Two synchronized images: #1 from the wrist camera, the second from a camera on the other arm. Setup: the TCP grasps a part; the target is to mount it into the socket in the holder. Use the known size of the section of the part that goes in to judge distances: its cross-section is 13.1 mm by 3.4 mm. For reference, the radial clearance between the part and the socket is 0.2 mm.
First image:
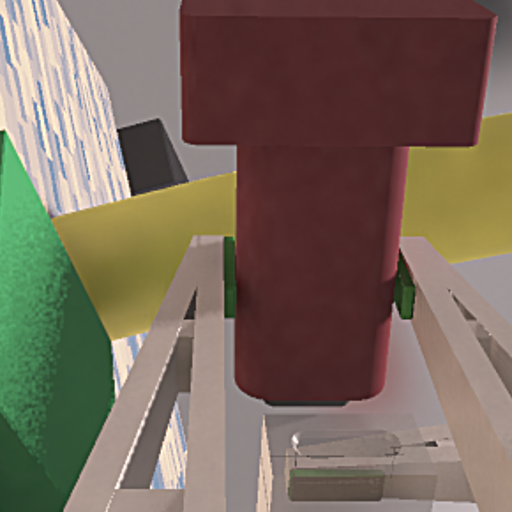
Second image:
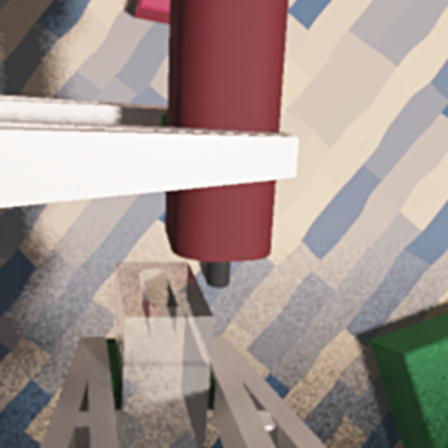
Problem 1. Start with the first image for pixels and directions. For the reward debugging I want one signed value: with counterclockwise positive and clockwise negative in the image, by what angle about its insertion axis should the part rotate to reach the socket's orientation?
3°
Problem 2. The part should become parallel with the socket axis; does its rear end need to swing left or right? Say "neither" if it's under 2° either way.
neither
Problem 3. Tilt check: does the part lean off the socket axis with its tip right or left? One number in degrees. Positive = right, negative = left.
2
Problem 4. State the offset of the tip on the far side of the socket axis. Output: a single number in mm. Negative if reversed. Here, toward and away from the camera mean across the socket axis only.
7.5
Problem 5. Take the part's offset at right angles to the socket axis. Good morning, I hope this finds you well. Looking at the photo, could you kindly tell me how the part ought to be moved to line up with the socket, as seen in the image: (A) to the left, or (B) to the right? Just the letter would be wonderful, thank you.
B
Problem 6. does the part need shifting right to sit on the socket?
yes
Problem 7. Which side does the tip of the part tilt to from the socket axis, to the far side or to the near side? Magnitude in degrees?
1° to the far side
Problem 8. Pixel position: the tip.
(305, 399)
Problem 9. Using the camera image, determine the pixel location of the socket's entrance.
(346, 443)
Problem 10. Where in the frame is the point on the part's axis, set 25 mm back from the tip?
(314, 247)
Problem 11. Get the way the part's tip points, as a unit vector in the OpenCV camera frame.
[-0.01, 0.93, 0.37]
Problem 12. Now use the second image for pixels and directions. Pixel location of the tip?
(213, 273)
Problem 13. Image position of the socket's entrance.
(159, 286)
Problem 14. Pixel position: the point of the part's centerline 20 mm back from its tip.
(218, 144)
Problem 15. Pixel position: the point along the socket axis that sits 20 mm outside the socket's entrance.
(165, 153)
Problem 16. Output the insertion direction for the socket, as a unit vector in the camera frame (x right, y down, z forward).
[0.00, 0.95, 0.32]
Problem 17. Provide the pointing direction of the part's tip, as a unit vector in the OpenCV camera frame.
[0.02, 0.96, 0.30]
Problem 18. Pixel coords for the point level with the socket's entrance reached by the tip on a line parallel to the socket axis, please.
(212, 275)
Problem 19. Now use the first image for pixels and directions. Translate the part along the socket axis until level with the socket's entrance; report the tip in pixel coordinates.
(305, 401)
